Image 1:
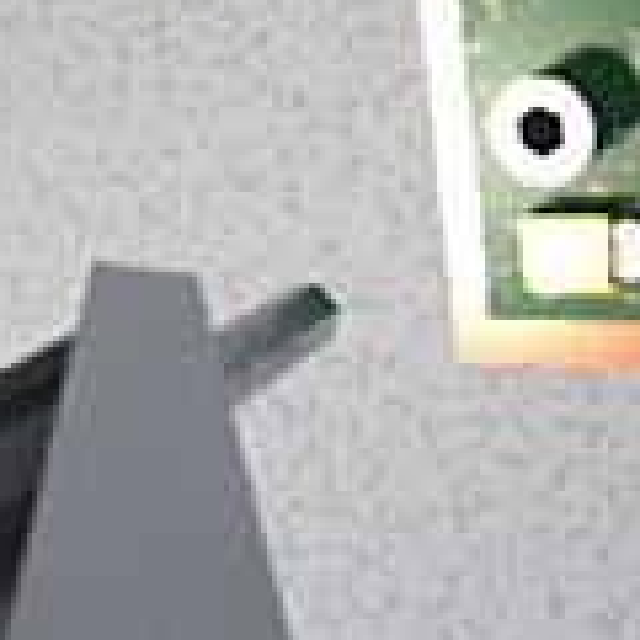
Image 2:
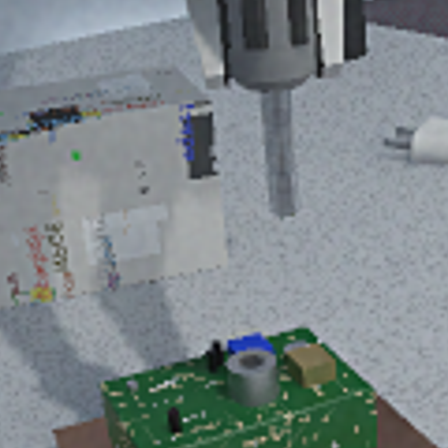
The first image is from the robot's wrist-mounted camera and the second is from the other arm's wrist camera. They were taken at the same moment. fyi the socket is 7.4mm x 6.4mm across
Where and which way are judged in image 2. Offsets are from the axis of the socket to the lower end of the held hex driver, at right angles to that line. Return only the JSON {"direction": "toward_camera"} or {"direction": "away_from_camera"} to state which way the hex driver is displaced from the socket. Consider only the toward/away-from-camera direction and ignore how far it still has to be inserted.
{"direction": "toward_camera"}
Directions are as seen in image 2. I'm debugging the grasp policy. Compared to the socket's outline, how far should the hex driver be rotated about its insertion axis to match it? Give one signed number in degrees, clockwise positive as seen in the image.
-19°
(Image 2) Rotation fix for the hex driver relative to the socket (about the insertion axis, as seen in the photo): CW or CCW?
CCW
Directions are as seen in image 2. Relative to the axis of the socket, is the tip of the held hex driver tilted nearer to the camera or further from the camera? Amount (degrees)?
Nearer, 1 deg
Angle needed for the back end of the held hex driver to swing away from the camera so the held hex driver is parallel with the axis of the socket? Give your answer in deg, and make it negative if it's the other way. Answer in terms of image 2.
-1
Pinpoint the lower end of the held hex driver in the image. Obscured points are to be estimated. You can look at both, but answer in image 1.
(312, 311)
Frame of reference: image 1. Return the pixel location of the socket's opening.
(541, 131)
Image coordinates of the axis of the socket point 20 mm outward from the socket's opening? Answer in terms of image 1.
(477, 172)
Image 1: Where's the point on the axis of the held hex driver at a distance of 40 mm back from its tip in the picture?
(73, 469)
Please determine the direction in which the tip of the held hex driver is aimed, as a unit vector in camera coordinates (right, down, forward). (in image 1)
[0.60, -0.16, 0.79]
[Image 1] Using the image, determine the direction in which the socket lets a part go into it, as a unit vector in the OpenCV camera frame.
[0.61, -0.17, 0.77]
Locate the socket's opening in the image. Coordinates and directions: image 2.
(251, 361)
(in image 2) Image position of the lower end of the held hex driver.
(286, 213)
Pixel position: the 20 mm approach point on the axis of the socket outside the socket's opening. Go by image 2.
(243, 290)
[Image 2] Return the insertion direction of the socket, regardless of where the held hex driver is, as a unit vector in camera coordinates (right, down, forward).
[0.06, 0.96, 0.28]
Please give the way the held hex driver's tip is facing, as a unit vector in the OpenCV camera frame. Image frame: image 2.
[0.07, 0.96, 0.26]
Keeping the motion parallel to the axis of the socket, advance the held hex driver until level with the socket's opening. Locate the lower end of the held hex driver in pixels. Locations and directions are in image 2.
(299, 368)
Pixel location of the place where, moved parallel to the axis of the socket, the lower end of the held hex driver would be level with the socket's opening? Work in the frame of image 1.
(474, 203)
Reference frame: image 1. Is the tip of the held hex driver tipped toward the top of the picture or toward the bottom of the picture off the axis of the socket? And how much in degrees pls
0 deg
